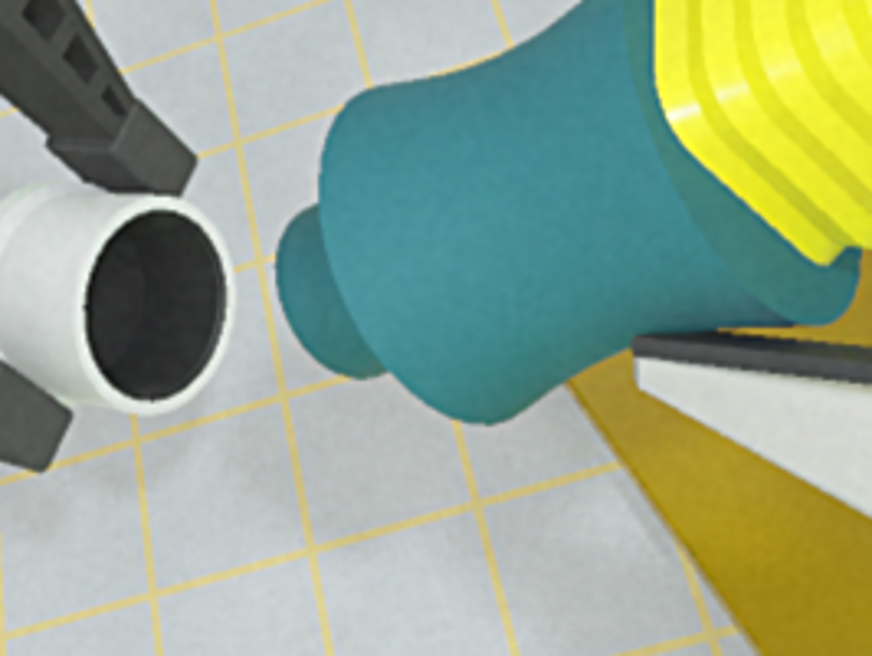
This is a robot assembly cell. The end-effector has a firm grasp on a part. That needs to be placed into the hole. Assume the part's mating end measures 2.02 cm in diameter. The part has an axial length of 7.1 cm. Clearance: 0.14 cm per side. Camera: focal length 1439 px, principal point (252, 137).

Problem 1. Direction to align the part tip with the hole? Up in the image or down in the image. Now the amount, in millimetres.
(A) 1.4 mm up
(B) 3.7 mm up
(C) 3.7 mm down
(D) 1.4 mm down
C
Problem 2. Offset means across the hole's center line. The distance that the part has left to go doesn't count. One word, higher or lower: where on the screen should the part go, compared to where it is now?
lower
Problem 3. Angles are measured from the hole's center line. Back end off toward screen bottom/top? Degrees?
Toward screen top, 21°
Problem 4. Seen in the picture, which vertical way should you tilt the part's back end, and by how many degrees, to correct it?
Down, 21°
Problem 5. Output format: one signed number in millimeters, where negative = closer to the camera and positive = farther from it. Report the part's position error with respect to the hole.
-2.9
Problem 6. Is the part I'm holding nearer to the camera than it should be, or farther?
It's nearer than it should be.
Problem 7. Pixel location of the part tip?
(337, 293)
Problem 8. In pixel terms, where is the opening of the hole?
(158, 305)
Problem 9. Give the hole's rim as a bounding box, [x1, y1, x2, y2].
[88, 215, 222, 395]
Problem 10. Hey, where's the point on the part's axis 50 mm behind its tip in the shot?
(735, 128)
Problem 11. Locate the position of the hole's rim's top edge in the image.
(169, 216)
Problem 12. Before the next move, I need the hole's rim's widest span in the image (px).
181 px
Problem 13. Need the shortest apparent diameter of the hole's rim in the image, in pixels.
133 px
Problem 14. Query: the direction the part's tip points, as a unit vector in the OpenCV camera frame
[-0.67, 0.36, 0.64]
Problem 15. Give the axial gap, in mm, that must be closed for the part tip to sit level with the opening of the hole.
32.4 mm
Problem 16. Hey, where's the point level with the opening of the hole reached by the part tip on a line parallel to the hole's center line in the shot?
(145, 274)
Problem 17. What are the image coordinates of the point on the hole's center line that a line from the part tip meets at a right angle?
(350, 328)
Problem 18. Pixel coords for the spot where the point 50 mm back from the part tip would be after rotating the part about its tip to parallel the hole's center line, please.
(769, 337)
